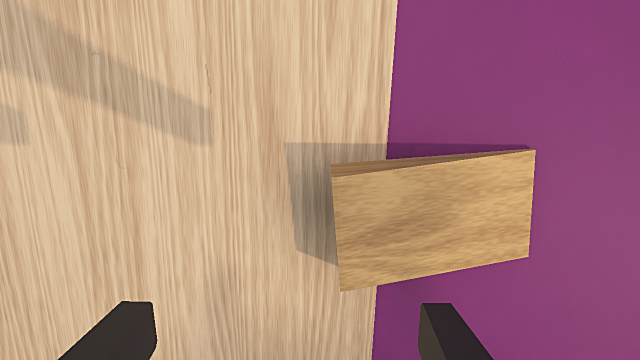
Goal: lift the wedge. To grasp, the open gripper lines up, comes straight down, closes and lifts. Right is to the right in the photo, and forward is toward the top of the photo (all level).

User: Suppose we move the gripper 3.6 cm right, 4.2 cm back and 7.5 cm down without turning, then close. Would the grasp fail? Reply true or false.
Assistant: true
